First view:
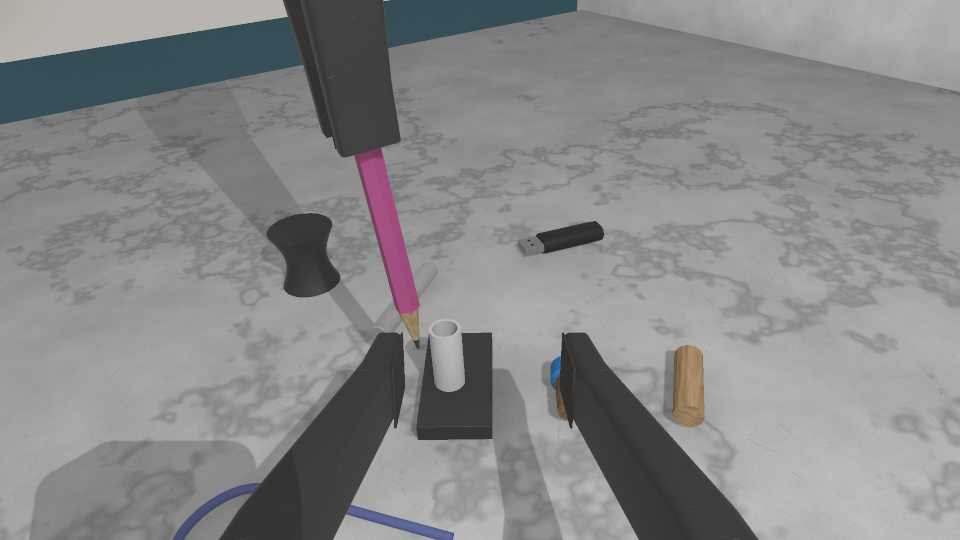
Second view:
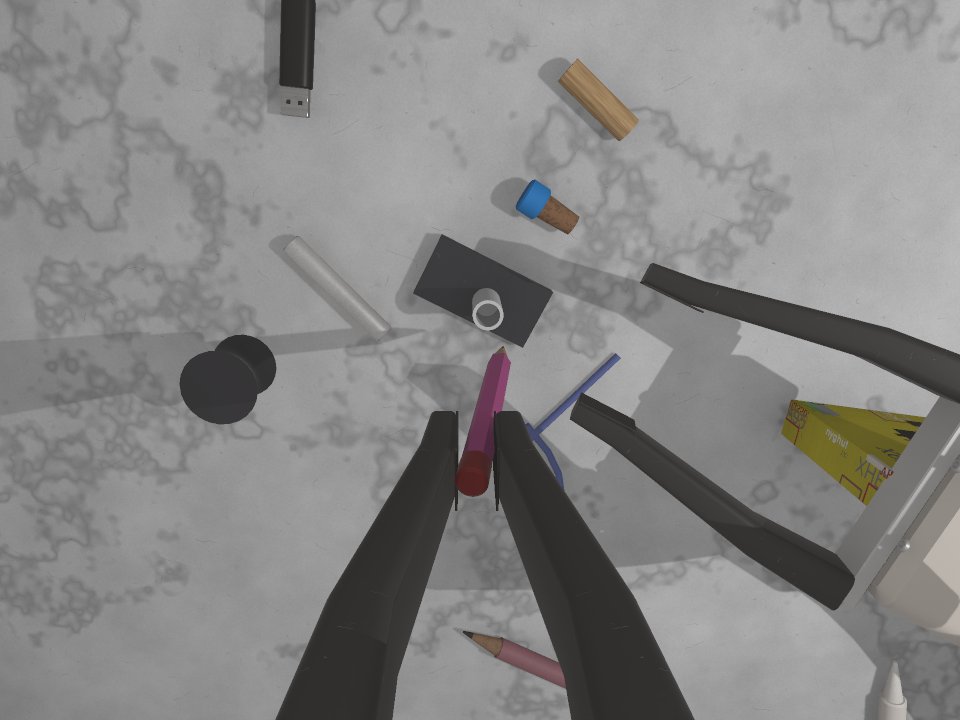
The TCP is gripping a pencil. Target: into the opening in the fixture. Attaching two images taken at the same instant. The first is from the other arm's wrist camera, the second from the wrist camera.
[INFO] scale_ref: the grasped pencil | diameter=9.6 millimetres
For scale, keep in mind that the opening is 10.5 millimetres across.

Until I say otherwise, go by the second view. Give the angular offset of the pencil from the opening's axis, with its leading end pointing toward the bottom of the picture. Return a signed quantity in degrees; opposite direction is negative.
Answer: -4
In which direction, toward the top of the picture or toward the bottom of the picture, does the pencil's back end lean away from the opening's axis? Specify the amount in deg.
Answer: 4° down
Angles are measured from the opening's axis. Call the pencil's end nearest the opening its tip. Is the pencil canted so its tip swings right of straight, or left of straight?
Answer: Right
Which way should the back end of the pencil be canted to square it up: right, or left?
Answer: It should be canted right.
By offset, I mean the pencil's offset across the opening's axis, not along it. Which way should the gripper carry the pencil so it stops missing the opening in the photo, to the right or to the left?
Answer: It should carry it to the left.
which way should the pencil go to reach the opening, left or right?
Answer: left
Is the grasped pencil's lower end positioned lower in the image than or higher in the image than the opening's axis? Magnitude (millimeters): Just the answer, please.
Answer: 14.3 mm lower
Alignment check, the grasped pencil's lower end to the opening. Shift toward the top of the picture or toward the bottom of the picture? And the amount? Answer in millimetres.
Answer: 14.3 mm up
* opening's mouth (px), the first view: (444, 328)
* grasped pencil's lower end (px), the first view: (418, 348)
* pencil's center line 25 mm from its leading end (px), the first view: (404, 295)
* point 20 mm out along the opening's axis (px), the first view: (441, 289)
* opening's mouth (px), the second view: (488, 315)
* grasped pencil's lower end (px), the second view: (503, 347)
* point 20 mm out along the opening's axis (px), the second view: (489, 326)
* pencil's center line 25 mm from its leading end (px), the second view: (498, 367)
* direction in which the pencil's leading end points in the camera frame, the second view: [0.13, -0.34, 0.93]
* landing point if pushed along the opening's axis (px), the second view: (503, 347)
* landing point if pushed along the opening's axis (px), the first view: (418, 348)
